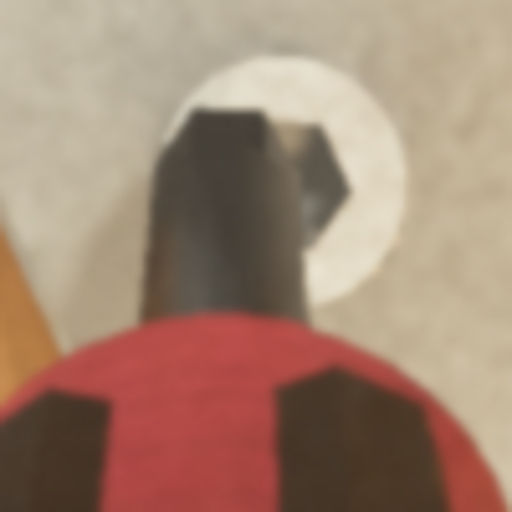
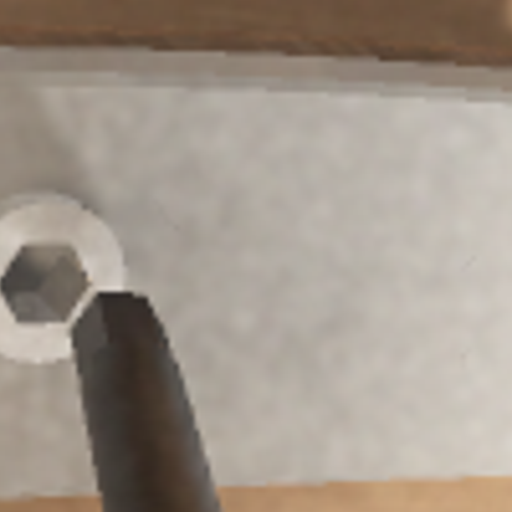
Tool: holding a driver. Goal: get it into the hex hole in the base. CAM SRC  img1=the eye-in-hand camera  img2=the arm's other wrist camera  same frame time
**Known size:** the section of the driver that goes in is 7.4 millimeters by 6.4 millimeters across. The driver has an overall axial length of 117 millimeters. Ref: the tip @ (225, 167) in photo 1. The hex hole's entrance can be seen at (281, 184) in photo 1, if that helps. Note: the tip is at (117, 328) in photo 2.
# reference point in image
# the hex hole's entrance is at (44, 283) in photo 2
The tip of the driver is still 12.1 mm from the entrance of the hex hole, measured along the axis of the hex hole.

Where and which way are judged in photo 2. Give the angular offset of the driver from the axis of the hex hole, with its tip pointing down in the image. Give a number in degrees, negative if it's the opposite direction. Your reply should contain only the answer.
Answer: -5
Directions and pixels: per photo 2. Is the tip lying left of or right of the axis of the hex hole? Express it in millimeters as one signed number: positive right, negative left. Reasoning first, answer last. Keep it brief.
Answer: Tip at (117, 328), hex hole at (44, 283)
Gap along the axis ≈ 12.1 mm
Pushed straight in, it lands at (72, 284)
Its miss has a component of 27.8 px right
Scale that way ≈ 11.87 px/mm
Offset = 27.8 / 11.87 = 2.3 mm
Answer: 2.3
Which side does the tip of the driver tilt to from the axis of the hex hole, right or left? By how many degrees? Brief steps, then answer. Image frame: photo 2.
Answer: Tip at (117, 328)
20 mm back along its center line: (145, 447)
If it were straight, that would be at (207, 418)
The difference has a component of 60.2 px left
At about 14.11 px/mm, that's 60.2 / 14.11 = 4.3 mm
Its rear end leans asin(4.3 / 20) = 12° that way, so its tip points right
Answer: right, 12°
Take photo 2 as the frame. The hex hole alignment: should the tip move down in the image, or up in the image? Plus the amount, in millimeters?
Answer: up, 0.5 mm
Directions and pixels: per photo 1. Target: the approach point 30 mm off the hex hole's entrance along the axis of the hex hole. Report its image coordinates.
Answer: (171, 258)
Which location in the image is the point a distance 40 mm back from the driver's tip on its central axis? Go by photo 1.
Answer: (223, 419)
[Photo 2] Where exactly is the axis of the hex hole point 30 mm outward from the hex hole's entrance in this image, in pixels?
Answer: (164, 407)
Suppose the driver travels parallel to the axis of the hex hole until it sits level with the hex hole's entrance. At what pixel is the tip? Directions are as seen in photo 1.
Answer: (266, 143)
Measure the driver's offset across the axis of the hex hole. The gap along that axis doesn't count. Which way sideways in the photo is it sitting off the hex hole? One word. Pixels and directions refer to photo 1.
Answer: left
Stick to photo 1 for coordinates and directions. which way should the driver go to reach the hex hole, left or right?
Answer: right
